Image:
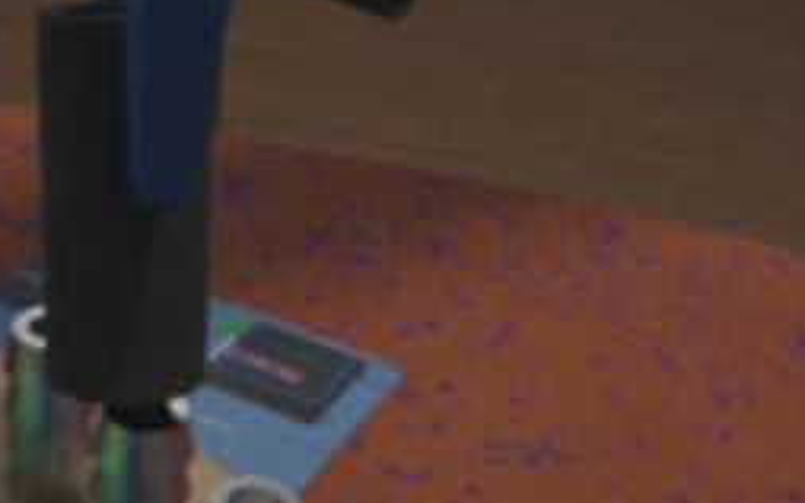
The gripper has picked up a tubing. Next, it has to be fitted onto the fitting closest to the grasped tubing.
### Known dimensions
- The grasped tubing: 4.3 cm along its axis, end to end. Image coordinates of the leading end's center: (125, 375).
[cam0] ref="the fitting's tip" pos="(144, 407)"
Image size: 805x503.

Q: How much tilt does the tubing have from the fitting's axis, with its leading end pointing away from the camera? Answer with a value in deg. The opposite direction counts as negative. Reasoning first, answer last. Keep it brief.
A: If it were straight, the tubing would be seen about 56° from end-on
It's seen about 67° from end-on
Its rear end leans 67 - 56 = 11° further from the camera, so its leading end points nearer to the camera
=> -11
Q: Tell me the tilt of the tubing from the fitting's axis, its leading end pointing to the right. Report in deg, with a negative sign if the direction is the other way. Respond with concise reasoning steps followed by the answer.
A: Leading end at (125, 375)
30 mm back along its center line: (125, 123)
If it were straight, that would be at (135, 140)
The difference has a component of 11.2 px to the left
At about 9.38 px/mm, that's 11.2 / 9.38 = 1.2 mm
Its rear end leans asin(1.2 / 30) = 2° that way, so its leading end points to the right
=> 2
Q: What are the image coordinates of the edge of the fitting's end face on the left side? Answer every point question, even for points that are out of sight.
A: (102, 405)
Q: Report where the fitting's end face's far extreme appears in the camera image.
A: (145, 383)
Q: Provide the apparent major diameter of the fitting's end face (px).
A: 85 px
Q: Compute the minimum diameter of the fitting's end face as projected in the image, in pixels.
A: 49 px
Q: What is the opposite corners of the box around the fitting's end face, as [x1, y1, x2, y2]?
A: [102, 383, 187, 432]
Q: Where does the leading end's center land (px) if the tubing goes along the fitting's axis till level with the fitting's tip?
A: (124, 407)
